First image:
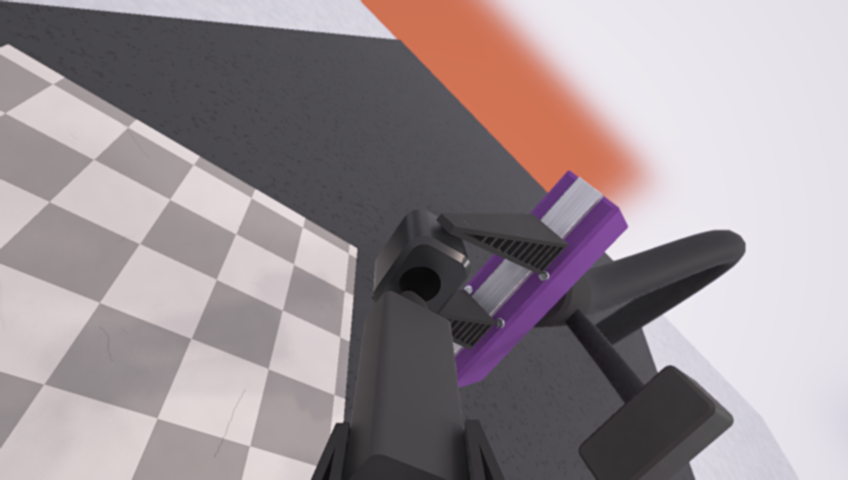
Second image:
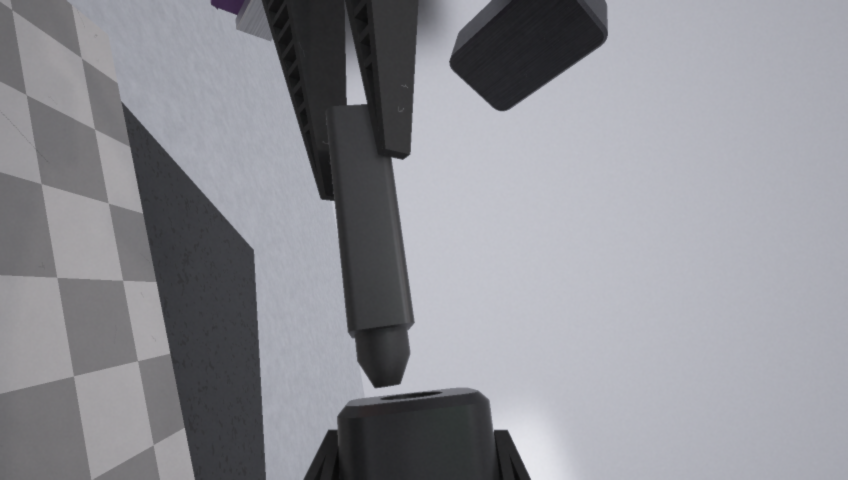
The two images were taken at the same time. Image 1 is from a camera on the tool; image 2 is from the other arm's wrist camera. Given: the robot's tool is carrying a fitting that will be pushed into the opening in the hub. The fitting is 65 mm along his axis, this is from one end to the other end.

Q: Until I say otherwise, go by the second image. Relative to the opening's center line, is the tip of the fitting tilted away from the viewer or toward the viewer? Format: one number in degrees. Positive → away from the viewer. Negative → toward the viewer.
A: -0.7
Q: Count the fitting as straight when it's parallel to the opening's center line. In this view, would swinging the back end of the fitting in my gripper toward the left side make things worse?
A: Yes
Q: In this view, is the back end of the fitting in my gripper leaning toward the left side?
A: Yes
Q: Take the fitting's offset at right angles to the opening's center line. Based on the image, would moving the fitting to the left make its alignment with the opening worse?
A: Yes
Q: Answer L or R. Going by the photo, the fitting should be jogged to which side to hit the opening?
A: R
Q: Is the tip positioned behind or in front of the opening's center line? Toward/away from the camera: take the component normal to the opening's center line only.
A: behind
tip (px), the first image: [408, 298]
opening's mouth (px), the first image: [419, 284]
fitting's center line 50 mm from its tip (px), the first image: [407, 428]
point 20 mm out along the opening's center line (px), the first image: [424, 322]
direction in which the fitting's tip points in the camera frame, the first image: [-0.03, -0.47, 0.88]
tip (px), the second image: [387, 386]
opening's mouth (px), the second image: [411, 395]
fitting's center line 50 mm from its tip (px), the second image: [363, 181]
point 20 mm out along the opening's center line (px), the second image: [403, 305]
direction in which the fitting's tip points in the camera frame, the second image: [0.15, 0.95, -0.26]
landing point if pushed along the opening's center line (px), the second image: [388, 397]
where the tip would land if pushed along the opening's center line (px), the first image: [408, 294]
